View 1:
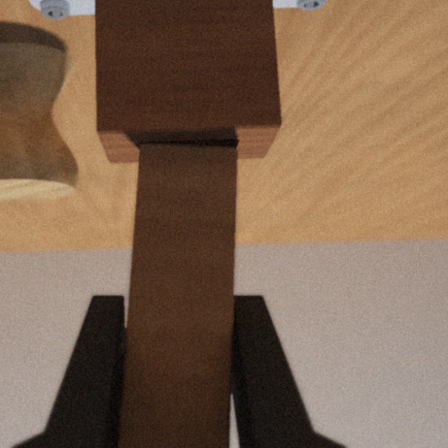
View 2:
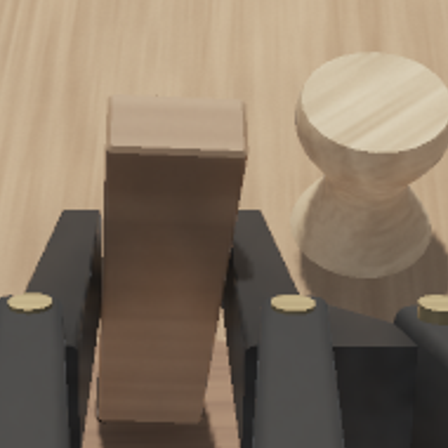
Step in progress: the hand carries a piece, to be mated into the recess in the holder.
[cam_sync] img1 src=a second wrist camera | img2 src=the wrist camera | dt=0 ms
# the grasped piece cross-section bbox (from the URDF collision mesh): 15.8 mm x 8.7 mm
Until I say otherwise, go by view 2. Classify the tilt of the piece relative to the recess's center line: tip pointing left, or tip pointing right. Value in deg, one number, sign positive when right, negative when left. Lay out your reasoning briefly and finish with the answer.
Tip at (149, 398)
50 mm back along its center line: (169, 198)
If it were straight, that would be at (132, 168)
The difference has a component of 34.4 px right
At about 8.19 px/mm, that's 34.4 / 8.19 = 4.2 mm
Its tail end leans asin(4.2 / 50) = 5° that way, so its tip points left
So: -5
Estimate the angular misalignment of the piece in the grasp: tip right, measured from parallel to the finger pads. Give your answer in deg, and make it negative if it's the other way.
-3
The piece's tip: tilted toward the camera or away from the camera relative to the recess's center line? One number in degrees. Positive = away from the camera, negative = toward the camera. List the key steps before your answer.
Tip at (149, 398)
50 mm back along its center line: (169, 198)
If it were straight, that would be at (132, 168)
The difference has a component of 30.3 px toward the camera
At about 5.88 px/mm, that's 30.3 / 5.88 = 5.2 mm
Its tail end leans asin(5.2 / 50) = 6° that way, so its tip points away from the camera
So: 6
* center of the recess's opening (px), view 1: (188, 147)
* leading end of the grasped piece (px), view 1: (188, 152)
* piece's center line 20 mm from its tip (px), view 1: (182, 272)
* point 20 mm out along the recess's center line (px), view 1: (193, 267)
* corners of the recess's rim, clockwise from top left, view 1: (137, 142), (240, 138), (235, 152), (140, 155)
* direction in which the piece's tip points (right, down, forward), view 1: [0.05, -0.94, 0.32]
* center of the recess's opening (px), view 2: (149, 396)
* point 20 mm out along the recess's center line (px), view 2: (143, 316)
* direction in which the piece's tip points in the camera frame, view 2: [-0.06, 0.59, 0.81]
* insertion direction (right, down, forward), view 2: [0.03, 0.67, 0.75]
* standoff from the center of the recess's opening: 1.2 mm
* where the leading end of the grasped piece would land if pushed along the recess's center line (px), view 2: (149, 402)
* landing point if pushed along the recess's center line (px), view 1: (188, 145)
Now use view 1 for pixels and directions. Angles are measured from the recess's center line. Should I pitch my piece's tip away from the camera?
No.
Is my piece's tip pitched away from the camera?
Yes.
